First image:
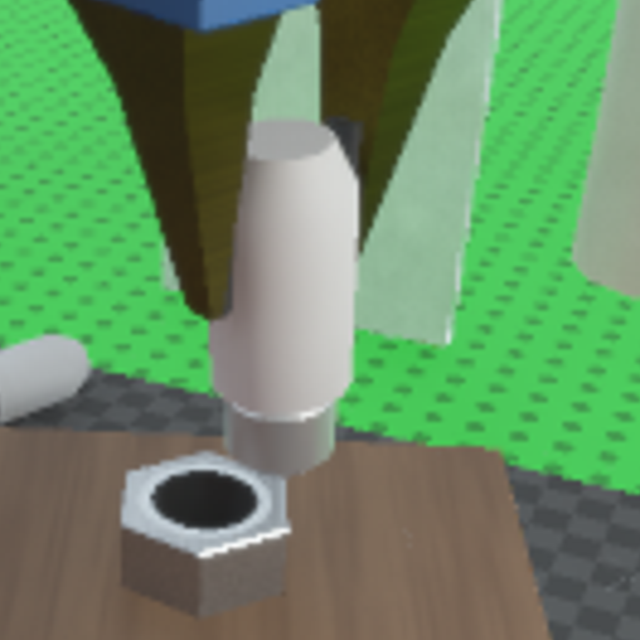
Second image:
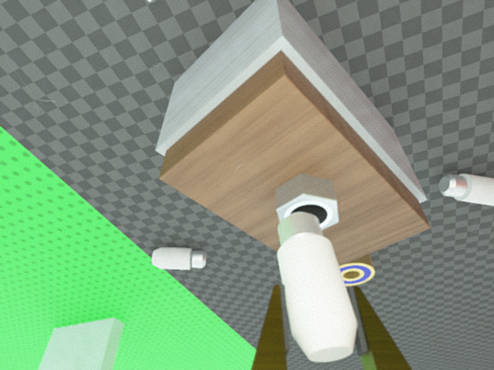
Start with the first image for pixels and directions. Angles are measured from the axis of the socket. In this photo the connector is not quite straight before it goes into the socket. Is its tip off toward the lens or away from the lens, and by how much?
Away from the lens, 4°
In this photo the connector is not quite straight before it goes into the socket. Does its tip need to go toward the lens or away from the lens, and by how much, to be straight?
Toward the lens, 4°
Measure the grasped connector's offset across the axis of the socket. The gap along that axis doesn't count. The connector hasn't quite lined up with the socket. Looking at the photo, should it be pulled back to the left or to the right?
It should be pulled back to the left.
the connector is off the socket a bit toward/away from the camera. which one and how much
toward, 0.9 mm
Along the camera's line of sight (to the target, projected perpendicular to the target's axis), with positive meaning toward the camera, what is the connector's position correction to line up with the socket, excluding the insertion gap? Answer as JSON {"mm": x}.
{"mm": -0.9}
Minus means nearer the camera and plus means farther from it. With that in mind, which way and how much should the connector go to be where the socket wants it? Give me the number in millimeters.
+0.9 mm
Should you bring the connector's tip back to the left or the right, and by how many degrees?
The left, 3°
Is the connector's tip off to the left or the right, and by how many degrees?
The right, 3°
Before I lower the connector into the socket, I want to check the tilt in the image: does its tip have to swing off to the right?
No
